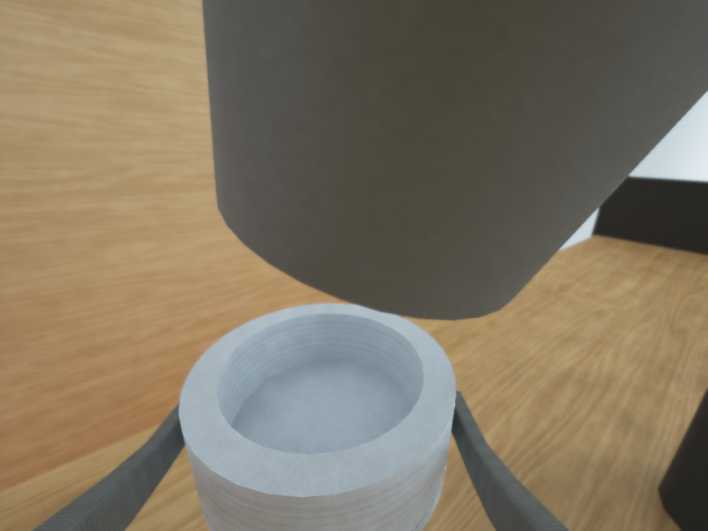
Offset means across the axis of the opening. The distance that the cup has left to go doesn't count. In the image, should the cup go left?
Yes
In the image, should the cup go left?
Yes
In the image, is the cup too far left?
No
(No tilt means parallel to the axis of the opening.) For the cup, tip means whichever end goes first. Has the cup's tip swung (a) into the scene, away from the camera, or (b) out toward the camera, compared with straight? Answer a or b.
a
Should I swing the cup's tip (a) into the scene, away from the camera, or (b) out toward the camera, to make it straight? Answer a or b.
b
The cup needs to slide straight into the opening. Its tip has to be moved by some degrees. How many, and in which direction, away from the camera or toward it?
13.6 degrees, toward the camera.
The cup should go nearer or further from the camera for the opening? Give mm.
Further, 14 mm.
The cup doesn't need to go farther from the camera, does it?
Yes, it does.
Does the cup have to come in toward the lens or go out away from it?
out
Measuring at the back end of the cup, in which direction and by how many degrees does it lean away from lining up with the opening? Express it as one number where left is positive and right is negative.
-15.6°
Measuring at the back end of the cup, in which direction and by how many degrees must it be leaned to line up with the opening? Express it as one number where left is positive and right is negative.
+15.6°
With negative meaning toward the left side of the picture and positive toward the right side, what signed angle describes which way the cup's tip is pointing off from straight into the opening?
-15.6°
